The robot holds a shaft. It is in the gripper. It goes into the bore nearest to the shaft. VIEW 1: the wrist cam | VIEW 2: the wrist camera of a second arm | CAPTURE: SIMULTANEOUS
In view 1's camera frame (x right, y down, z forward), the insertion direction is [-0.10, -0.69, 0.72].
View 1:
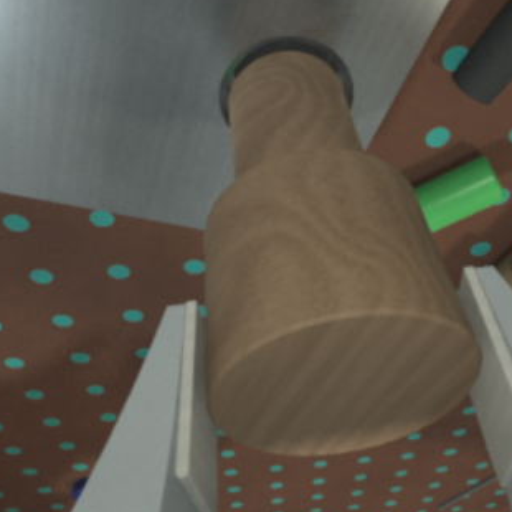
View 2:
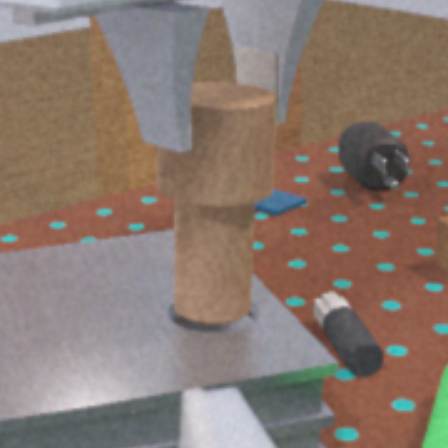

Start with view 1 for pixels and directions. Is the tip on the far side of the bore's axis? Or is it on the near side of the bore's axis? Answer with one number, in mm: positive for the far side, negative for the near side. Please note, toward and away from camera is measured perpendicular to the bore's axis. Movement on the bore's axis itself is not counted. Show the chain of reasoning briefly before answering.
View 1: tip at [285, 99], bore at [287, 99]
View 2: tip at [212, 310], bore at [213, 311]
Let g be the gap along the axis, d the offset away from view 1's camera, and s the offset to the right in view 1
s ≈ -0.4 mm
In view 1 it looks 0.1 mm out along the axis: 0.54 g + 0.84 d = 0.1
In view 2 it looks 0.5 mm out along the axis: 0.9 g - 0.3 d + 0.31 s = 0.5
Solving: g = 0.6 mm, d = -0.3 mm
So: -0.3
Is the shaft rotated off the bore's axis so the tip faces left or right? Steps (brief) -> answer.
Tip at [285, 99]
50 mm back along its center line: [322, 274]
If it were straight, that would be at [309, 276]
The difference has a component of 12.4 px right
At about 6.41 px/mm, that's 12.4 / 6.41 = 1.9 mm
Its back end leans asin(1.9 / 50) = 2° that way, so its tip points left
So: left
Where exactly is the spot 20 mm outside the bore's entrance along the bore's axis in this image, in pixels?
[294, 155]
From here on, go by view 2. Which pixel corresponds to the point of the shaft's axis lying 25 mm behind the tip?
[214, 237]
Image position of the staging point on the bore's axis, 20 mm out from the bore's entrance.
[213, 254]
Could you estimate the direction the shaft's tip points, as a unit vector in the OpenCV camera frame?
[0.04, 0.93, 0.37]
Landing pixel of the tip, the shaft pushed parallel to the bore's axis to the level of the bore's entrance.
[212, 311]
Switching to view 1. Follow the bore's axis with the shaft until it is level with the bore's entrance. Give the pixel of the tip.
[285, 98]
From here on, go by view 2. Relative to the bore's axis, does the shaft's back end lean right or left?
right
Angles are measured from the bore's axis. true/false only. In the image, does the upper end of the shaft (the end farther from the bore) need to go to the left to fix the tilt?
true
